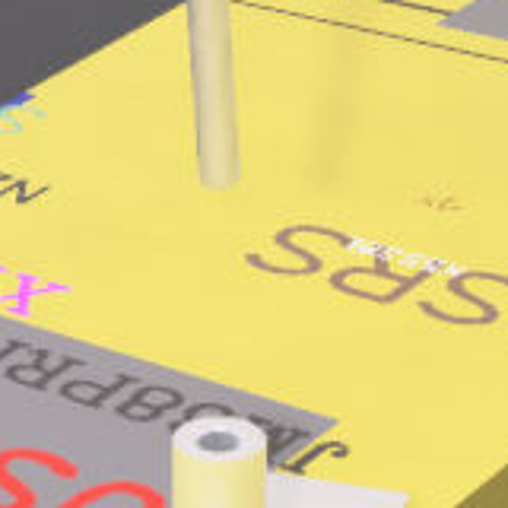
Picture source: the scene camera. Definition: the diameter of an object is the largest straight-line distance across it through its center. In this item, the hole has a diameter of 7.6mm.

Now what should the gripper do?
Tilt the held part's top 3 degrees to the right, pivoting on its bottom. Move the held part 3 mm further from the camera. Then guide it straight in.

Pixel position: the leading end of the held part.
(220, 182)

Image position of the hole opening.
(219, 438)

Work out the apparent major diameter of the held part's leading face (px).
33

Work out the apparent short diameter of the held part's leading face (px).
13

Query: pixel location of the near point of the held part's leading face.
(220, 189)

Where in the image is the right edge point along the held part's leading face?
(237, 181)

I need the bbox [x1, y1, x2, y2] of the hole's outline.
[196, 427, 242, 450]

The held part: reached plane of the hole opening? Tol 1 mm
No

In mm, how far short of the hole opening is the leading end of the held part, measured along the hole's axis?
48 mm

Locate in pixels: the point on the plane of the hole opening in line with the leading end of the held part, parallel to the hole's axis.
(222, 447)
